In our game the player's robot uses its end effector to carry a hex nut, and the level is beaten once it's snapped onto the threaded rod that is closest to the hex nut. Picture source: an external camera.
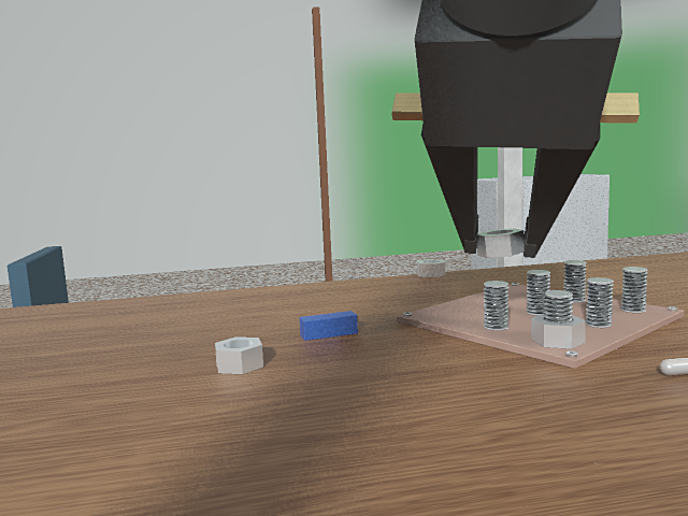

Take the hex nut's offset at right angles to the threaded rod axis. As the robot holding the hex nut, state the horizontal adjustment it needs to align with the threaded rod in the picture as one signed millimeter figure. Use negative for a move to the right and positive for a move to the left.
+3.3 mm

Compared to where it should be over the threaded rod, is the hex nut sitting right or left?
right

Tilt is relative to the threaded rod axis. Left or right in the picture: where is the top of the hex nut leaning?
Left

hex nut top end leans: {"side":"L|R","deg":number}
{"side":"L","deg":5}

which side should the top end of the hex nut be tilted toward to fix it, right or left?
right
